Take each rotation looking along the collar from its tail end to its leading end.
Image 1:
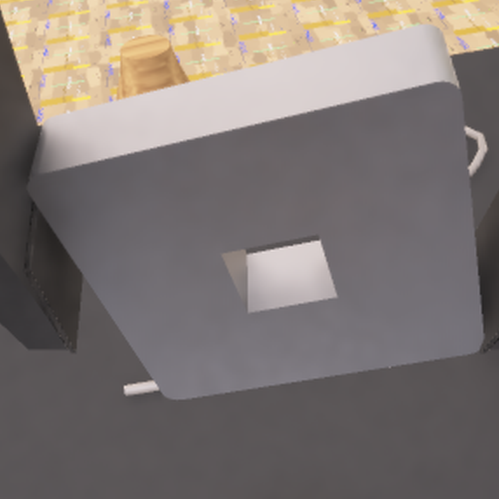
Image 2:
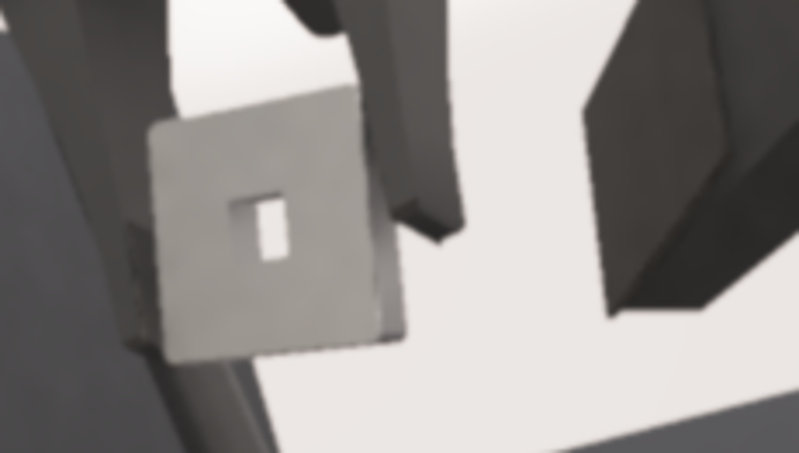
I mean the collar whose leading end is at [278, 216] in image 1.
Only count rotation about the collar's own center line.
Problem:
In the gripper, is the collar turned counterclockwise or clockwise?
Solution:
counterclockwise
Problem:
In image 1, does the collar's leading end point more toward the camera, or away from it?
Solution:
away
